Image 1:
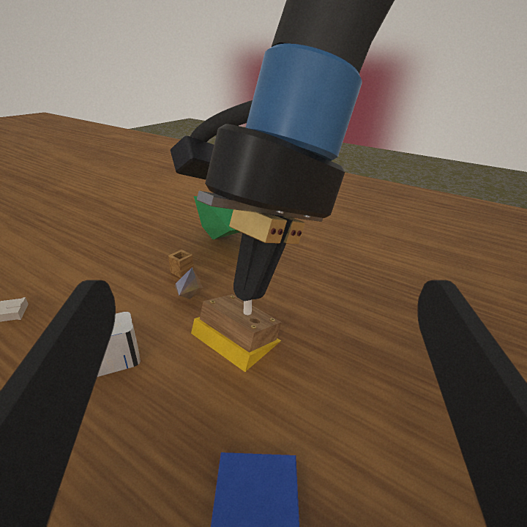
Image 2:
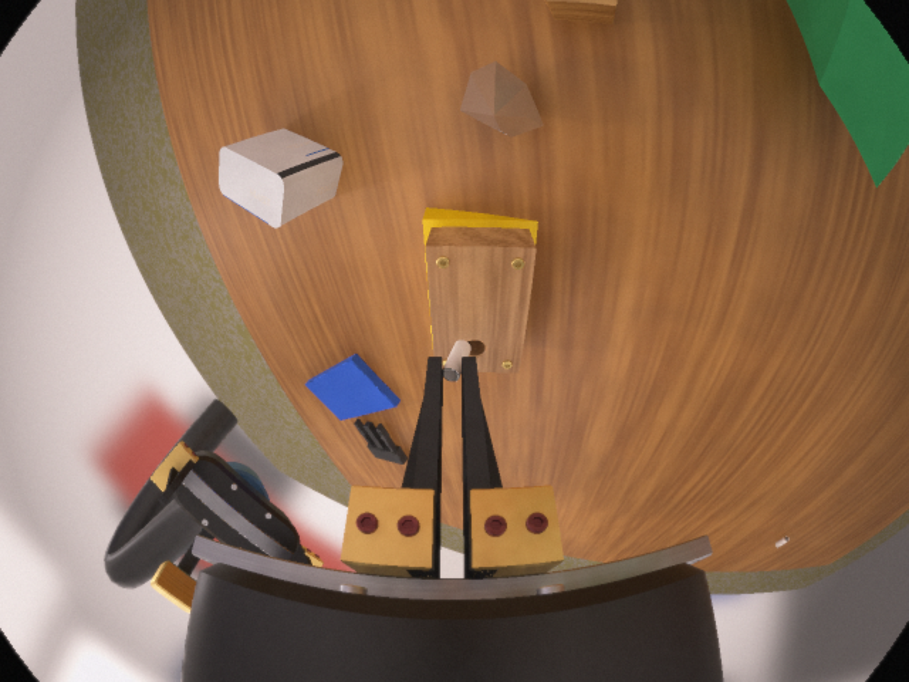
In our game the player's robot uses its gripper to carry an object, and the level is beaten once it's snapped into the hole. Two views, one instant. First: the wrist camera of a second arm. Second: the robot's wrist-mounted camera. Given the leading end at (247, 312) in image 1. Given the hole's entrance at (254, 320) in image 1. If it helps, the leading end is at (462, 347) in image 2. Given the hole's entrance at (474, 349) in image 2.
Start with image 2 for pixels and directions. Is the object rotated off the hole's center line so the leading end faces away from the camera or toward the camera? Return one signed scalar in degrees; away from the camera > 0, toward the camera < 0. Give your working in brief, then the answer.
Leading end at (462, 347)
10 mm back along its center line: (454, 364)
If it were straight, that would be at (461, 366)
The difference has a component of 0.8 px toward the camera
At about 2.04 px/mm, that's 0.8 / 2.04 = 0.4 mm
Its back end leans asin(0.4 / 10) = 2° that way, so its leading end points away from the camera
Answer: 2
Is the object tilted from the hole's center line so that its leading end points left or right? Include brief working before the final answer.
Leading end at (462, 347)
10 mm back along its center line: (454, 364)
If it were straight, that would be at (461, 366)
The difference has a component of 6.8 px left
At about 2.9 px/mm, that's 6.8 / 2.9 = 2.3 mm
Its back end leans asin(2.3 / 10) = 13° that way, so its leading end points right
Answer: Right
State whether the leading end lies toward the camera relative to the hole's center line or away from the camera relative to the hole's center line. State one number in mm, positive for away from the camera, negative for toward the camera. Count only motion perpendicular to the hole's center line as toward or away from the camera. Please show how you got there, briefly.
Image 2: leading end at (462, 347), hole at (474, 349)
Image 1: leading end at (247, 312), hole at (254, 320)
Let g be the gap along the axis, d the offset away from image 2's camera, and s the offset to the right in image 2
s ≈ -4.5 mm
In image 2 it looks -0.7 mm out along the axis: 0.67 g + 0.74 d + 0.02 s = -0.7
In image 1 it looks 4.3 mm out along the axis: 0.9 g - 0.25 d + 0.36 s = 4.3
Solving: g = 5.1 mm, d = -5.4 mm
Answer: -5.4
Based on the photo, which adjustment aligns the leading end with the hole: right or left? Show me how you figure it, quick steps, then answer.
Leading end at (462, 347), hole at (474, 349)
Gap along the axis ≈ 5.1 mm
Pushed straight in, it lands at (463, 338)
Its miss has a component of 11.7 px left
Scale that way ≈ 2.61 px/mm
Offset = 11.7 / 2.61 = 4.5 mm
Answer: Right
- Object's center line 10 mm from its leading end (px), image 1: (247, 301)
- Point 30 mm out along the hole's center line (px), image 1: (263, 285)
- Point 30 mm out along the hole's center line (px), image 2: (473, 411)
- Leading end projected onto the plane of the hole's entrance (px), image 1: (246, 318)
